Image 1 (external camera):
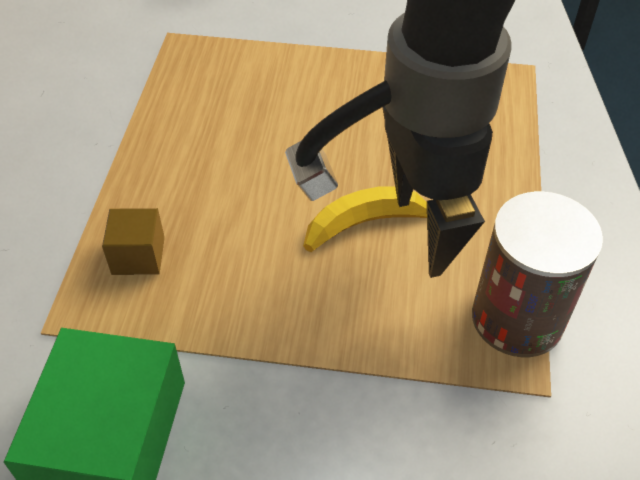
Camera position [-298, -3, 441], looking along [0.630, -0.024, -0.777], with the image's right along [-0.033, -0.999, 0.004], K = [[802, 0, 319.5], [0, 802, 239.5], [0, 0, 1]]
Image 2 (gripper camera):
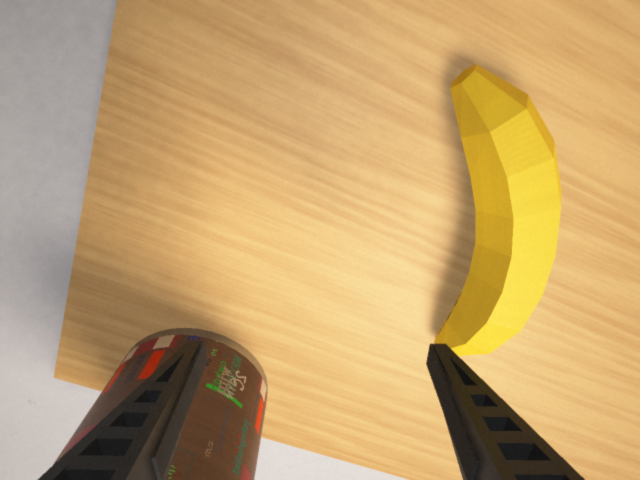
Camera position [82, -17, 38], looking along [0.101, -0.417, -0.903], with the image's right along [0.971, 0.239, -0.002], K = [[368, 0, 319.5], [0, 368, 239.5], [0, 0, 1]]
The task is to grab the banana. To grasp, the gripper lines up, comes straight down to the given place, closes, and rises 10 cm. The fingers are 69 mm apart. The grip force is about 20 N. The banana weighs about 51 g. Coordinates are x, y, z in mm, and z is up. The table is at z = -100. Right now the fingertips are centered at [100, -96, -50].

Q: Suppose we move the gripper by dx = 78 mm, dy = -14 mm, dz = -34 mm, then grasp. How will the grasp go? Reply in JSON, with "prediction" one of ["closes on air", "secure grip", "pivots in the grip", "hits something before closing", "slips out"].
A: {"prediction": "slips out"}

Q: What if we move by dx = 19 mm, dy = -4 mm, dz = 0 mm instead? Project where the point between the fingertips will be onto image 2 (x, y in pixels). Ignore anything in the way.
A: [369, 373]

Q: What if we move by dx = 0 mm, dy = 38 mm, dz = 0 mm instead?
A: [350, 246]
